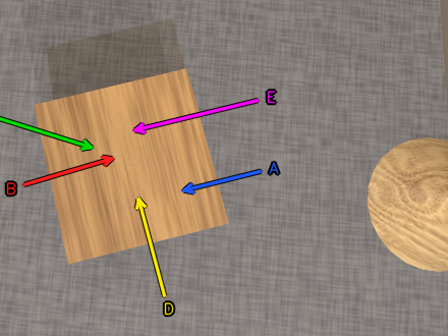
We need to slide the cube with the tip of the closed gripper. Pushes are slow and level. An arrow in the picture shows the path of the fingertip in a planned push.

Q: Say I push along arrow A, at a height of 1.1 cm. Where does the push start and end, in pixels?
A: From (260, 171) to (184, 190)

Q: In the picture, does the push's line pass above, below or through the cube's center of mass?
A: Below it

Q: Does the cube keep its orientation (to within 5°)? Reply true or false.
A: false
